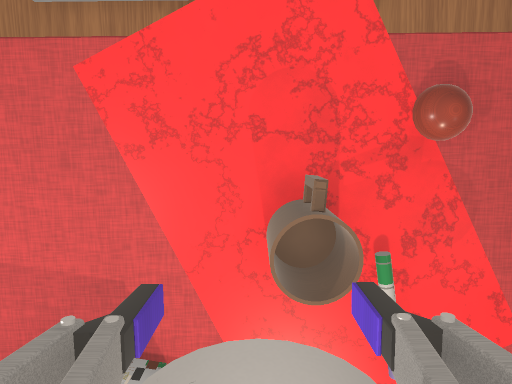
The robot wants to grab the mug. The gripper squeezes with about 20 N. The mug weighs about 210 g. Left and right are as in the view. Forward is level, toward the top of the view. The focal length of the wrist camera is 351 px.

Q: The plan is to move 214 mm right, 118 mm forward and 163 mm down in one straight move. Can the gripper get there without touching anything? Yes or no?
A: Yes

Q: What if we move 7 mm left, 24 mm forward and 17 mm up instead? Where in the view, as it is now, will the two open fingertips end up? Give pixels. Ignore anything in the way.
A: (133, 259) and (347, 257)

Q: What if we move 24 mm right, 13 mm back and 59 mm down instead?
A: (226, 280) and (362, 279)
